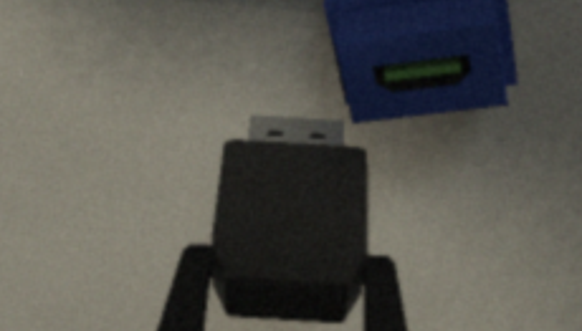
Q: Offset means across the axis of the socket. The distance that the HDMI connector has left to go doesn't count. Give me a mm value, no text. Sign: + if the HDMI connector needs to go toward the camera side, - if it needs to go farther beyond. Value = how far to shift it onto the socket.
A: 10

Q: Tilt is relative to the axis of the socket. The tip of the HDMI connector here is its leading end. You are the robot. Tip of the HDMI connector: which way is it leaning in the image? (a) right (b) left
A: b

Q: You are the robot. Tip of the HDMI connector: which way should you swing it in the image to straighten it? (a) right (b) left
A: a

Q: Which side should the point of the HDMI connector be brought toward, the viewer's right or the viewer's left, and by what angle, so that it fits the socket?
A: The viewer's right, 3.5°

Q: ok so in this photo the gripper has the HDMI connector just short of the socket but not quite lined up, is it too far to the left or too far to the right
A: too far to the left

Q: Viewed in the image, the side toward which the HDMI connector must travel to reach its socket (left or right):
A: Right

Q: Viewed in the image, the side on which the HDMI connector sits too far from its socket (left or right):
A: Left

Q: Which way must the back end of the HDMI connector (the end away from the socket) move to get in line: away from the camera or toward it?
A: Toward it

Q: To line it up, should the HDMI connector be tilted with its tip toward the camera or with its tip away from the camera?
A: Tilt it 7.9° with its tip away from the camera.

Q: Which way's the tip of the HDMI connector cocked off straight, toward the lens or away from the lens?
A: Toward

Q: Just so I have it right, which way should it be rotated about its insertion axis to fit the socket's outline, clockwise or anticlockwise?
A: Anticlockwise
